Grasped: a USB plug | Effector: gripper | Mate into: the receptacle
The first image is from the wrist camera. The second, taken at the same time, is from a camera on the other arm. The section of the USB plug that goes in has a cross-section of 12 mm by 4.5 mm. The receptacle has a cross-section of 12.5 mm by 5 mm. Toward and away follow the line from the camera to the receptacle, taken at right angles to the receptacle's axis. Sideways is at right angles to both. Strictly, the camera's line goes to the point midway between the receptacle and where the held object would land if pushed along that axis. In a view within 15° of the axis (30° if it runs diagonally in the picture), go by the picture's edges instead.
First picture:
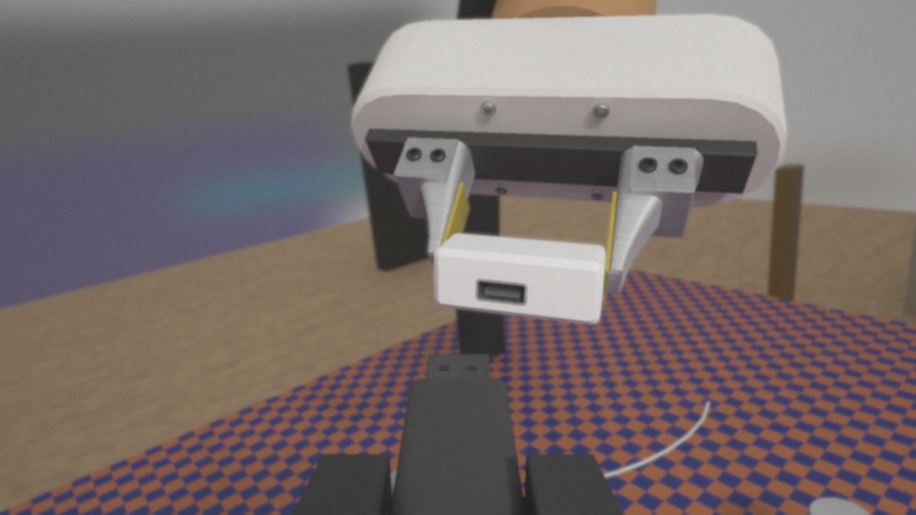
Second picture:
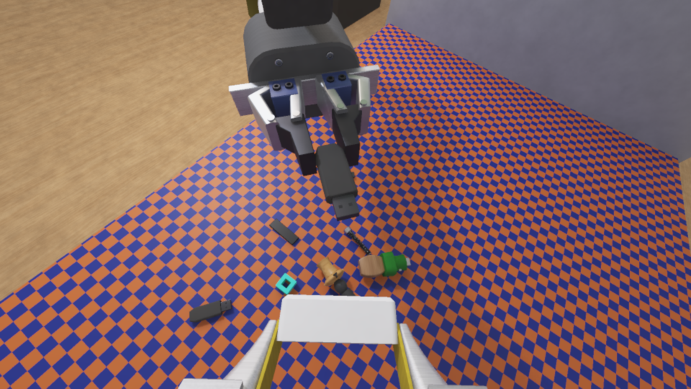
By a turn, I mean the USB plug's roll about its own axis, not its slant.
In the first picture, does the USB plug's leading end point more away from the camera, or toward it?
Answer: Away
